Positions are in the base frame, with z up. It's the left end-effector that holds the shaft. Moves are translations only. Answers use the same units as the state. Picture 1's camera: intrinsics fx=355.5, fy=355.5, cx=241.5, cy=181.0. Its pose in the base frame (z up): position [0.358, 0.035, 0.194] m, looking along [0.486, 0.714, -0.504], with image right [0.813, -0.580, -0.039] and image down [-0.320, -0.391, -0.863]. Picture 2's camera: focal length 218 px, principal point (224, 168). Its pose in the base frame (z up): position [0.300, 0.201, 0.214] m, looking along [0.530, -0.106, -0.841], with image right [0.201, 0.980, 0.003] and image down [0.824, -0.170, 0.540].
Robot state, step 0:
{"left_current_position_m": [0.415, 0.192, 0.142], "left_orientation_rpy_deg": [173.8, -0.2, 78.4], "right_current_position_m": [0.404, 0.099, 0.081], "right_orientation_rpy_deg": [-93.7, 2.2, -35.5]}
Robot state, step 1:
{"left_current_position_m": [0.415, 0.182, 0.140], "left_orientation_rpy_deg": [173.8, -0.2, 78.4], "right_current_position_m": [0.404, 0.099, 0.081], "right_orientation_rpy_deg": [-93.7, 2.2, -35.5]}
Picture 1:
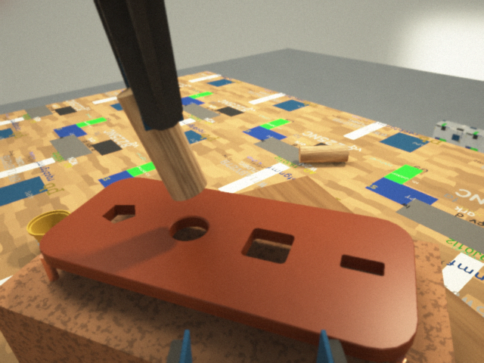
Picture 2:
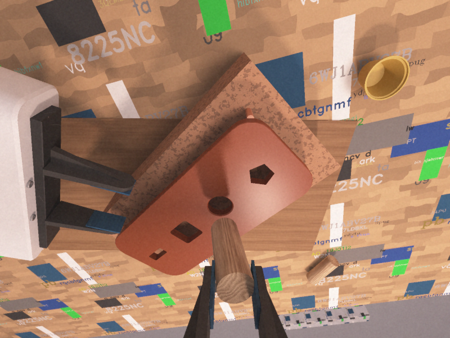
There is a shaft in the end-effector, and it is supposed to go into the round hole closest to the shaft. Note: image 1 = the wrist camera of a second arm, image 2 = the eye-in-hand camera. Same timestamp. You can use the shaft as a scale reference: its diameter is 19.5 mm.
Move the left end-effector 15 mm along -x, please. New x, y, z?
[0.400, 0.182, 0.140]
